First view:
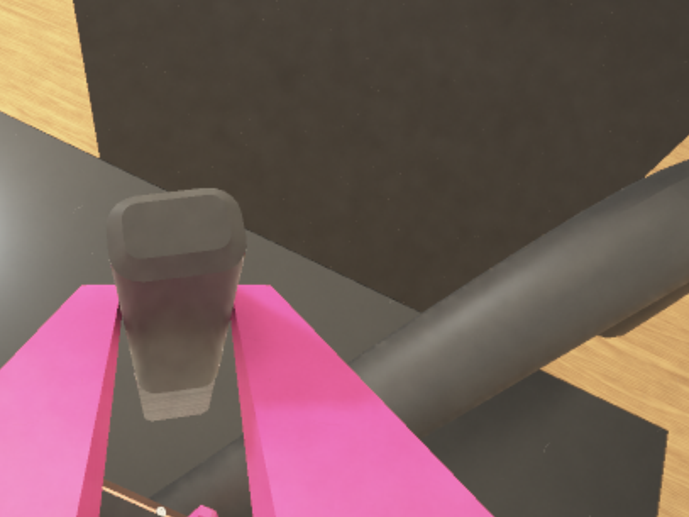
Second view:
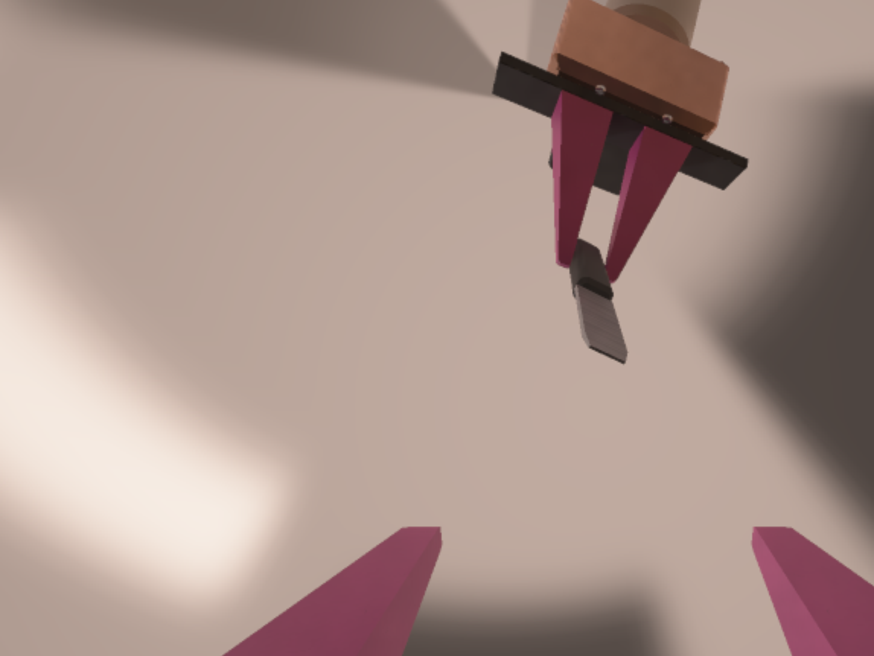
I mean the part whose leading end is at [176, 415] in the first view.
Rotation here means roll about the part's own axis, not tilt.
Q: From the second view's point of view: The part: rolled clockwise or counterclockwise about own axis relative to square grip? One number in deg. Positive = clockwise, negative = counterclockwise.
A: 8
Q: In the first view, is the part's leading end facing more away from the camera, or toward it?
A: Away
